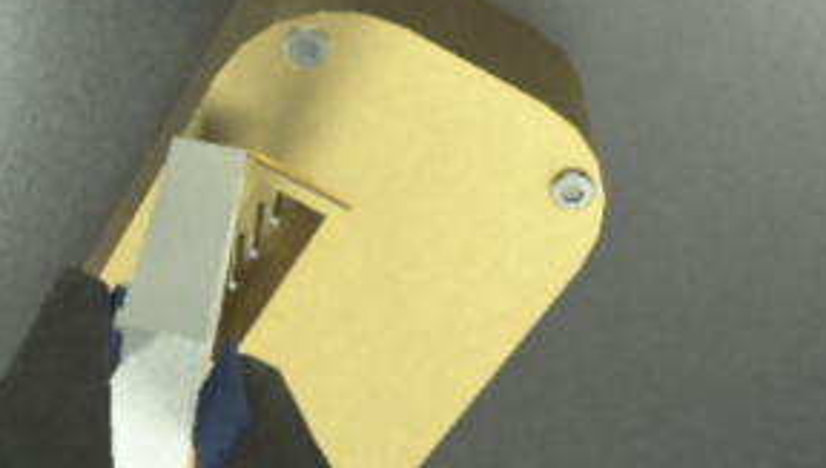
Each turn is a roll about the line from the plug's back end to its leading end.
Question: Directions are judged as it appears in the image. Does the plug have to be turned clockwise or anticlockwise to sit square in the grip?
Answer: clockwise
